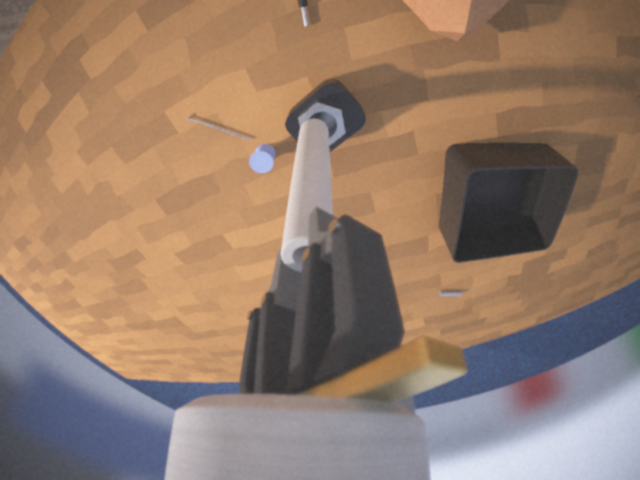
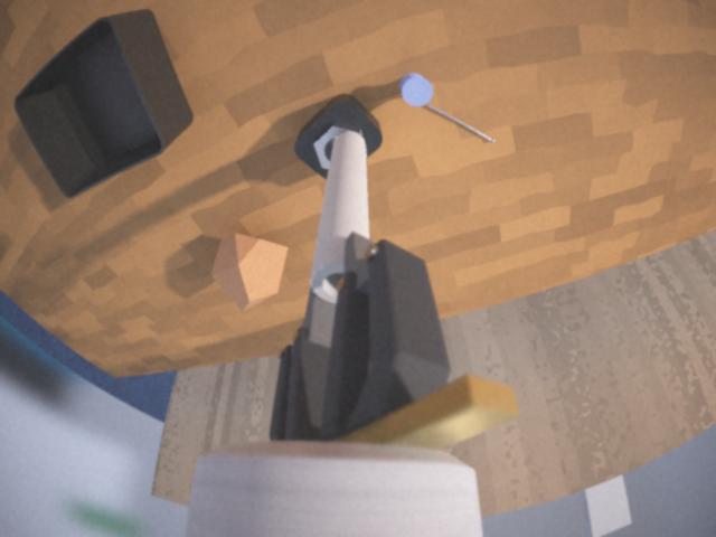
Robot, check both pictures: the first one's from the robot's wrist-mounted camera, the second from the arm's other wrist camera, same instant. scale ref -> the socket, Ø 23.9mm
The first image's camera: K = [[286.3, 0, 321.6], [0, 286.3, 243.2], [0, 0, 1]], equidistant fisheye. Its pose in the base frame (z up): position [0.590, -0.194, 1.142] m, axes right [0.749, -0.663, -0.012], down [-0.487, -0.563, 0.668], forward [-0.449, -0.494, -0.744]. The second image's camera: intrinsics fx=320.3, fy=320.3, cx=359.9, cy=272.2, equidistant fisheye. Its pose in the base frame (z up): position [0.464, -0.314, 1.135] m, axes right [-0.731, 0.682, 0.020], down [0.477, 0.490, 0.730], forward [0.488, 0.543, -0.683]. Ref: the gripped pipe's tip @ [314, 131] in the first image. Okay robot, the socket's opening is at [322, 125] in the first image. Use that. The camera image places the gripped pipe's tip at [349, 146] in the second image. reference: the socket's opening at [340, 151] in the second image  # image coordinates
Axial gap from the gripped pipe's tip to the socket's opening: 2 mm
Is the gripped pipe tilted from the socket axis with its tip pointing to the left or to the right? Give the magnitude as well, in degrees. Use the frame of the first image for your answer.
Left, 1°
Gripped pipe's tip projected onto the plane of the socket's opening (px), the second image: [349, 145]
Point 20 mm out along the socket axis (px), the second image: [339, 163]
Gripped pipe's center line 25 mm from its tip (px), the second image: [348, 160]
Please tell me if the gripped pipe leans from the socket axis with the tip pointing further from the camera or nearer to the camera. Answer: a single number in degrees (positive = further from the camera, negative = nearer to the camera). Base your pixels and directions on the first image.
-2
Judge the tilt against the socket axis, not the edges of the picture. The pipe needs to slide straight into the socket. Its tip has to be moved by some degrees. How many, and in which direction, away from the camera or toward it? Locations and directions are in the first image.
2 degrees, away from the camera.
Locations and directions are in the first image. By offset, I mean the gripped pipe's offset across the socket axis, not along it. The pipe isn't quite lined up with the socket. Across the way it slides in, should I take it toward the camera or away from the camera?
toward
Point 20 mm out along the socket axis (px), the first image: [321, 134]
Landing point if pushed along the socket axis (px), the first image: [314, 130]
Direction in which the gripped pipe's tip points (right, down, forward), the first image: [0.00, -0.70, 0.71]
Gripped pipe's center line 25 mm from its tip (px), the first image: [313, 144]
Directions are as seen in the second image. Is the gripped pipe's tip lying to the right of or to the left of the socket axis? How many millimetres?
Right, 6 mm
